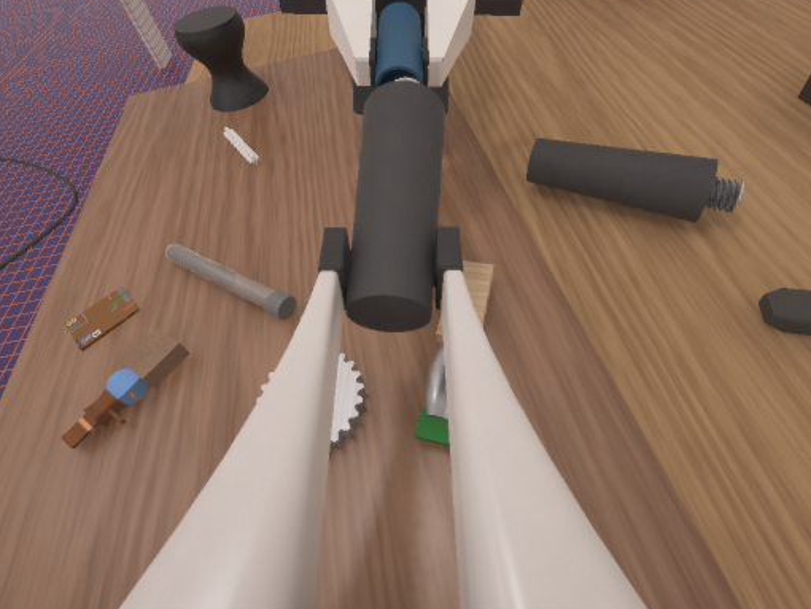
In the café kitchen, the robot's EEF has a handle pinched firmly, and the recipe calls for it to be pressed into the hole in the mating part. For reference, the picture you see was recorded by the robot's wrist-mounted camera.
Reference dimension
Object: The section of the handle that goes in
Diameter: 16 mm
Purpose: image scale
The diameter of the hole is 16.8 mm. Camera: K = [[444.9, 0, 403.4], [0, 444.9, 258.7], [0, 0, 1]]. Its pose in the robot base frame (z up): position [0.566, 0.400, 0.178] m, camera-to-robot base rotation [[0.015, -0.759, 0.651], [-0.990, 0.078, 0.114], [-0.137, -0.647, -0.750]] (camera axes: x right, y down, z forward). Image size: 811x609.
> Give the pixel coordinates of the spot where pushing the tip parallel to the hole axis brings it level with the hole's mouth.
(406, 88)

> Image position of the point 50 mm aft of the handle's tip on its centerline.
(398, 187)

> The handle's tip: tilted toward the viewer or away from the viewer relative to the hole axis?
Toward

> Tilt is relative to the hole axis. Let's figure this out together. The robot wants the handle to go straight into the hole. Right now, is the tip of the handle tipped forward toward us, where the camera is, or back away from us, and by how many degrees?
Forward toward us, 2 degrees.

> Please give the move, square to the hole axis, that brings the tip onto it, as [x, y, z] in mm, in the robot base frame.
[-0.1, 2.7, 0.6]

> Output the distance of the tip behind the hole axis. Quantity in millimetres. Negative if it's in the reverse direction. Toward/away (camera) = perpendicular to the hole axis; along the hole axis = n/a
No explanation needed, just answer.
0

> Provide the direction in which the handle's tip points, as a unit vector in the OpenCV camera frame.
[0.05, -0.84, 0.53]

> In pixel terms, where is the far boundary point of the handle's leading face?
(406, 108)

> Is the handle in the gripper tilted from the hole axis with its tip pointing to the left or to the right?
Right

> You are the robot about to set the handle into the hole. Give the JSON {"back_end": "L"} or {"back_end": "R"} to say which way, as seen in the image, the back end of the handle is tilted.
{"back_end": "L"}

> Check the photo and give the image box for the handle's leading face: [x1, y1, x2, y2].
[388, 77, 424, 108]

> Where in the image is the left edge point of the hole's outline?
(378, 88)

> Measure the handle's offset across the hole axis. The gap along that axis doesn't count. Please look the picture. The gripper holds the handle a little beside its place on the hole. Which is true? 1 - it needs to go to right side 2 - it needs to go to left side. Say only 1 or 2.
2

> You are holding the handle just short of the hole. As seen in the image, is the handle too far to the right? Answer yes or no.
Yes

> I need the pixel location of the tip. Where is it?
(406, 93)

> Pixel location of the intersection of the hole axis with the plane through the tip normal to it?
(399, 92)

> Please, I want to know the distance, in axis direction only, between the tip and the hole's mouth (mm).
3 mm

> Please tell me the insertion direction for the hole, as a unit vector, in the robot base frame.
[0.99, 0.00, 0.11]

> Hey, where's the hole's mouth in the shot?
(399, 88)

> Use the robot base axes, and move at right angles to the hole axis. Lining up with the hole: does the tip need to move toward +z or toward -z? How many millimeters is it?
+z, 1 mm
